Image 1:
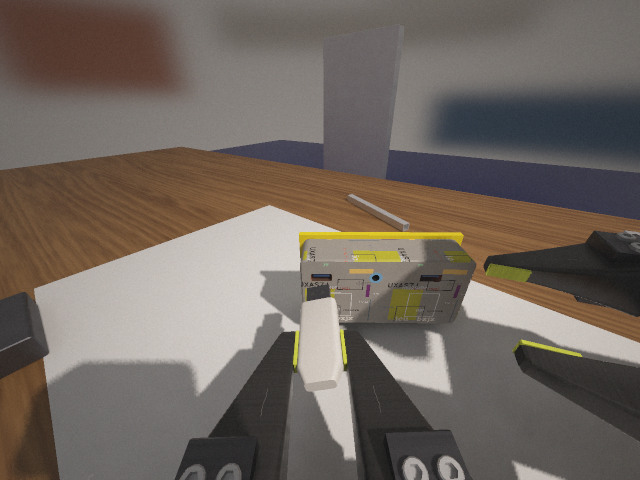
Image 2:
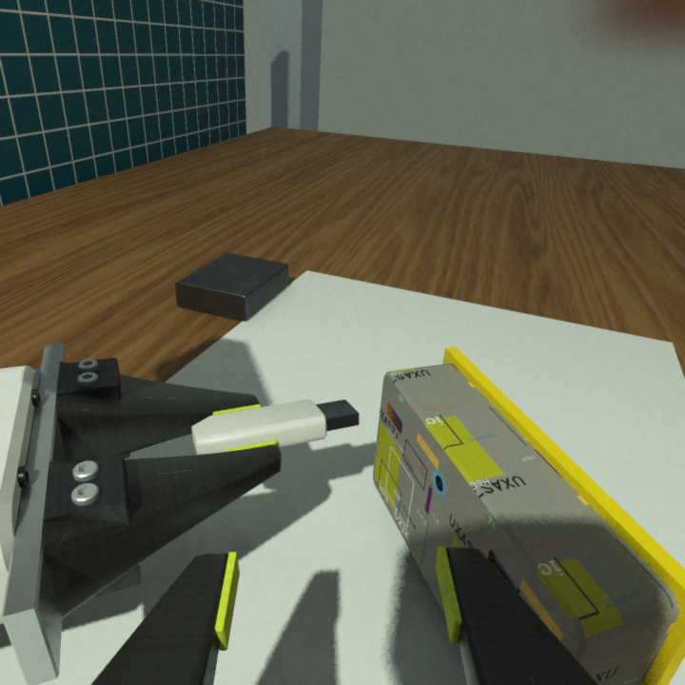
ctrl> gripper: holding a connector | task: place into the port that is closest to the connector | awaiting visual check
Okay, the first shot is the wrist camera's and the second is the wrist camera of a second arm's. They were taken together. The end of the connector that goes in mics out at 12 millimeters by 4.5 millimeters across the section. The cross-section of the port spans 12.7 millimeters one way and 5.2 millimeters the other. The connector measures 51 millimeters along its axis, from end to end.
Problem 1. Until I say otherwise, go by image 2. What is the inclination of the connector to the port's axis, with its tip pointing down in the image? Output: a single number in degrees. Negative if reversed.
-2
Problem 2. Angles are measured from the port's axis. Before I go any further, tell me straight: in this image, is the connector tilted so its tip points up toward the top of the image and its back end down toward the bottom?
Yes
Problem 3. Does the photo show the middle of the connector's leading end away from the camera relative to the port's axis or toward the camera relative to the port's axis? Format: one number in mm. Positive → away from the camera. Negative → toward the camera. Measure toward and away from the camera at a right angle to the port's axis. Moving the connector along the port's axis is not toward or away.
-2
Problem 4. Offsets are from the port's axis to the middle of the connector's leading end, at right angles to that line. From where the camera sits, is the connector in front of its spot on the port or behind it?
in front
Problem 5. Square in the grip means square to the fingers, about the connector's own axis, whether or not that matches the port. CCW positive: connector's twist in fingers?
+12°
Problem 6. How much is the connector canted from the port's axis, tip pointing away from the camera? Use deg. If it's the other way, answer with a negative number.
2
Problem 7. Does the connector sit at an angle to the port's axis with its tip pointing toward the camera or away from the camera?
away
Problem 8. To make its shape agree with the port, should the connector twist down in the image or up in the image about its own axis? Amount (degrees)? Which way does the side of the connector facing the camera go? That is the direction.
down, 12°
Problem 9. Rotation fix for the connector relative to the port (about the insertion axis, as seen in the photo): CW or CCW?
CW
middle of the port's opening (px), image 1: [321, 277]
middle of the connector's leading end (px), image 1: [318, 288]
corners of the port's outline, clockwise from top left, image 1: [310, 274], [331, 274], [331, 280], [311, 280]
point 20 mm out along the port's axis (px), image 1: [320, 301]
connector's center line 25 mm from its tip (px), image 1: [319, 326]
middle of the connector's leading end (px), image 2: [352, 411]
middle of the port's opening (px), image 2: [394, 417]
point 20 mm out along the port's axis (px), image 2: [338, 426]
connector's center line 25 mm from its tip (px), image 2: [279, 425]
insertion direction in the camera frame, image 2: [0.95, -0.11, 0.31]
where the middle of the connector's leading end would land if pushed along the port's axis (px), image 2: [394, 405]
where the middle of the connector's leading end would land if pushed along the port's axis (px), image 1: [319, 271]
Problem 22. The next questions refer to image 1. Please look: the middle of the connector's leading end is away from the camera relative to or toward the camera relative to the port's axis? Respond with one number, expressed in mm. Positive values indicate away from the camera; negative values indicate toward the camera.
-4
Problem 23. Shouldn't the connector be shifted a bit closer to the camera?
No
